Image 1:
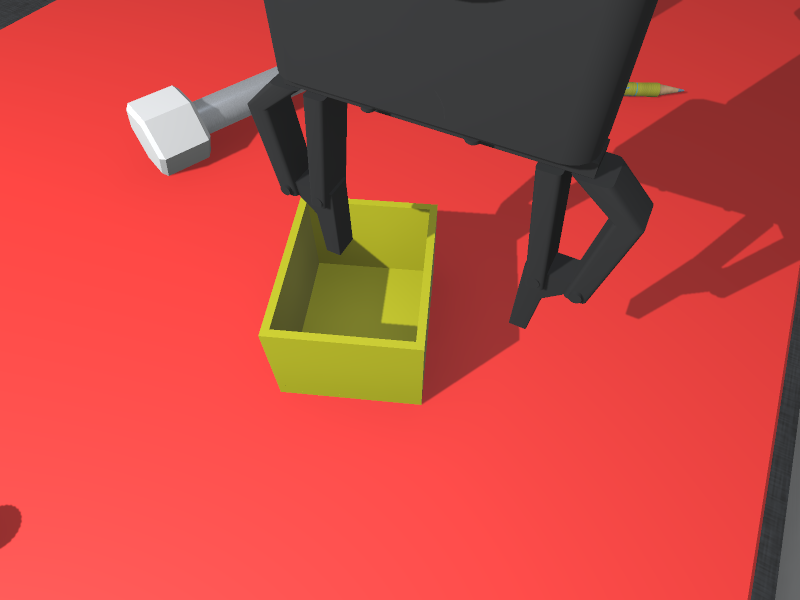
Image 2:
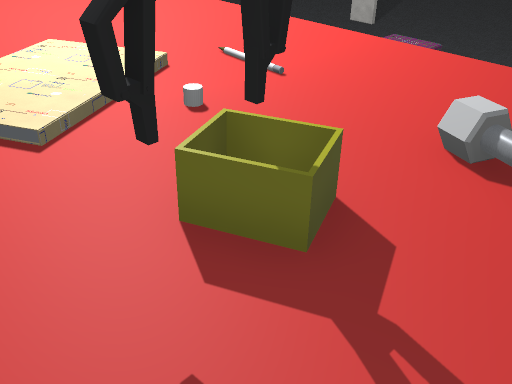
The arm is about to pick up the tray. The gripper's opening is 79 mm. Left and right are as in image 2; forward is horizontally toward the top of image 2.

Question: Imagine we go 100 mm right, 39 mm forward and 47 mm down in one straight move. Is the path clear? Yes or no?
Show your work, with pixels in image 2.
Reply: Path of the gripper's tip: [205, 118] to [352, 161]
Height above the table: 79 mm to 31 mm
After 59 mm, a finger hits the tray at [238, 158].
Answer: No
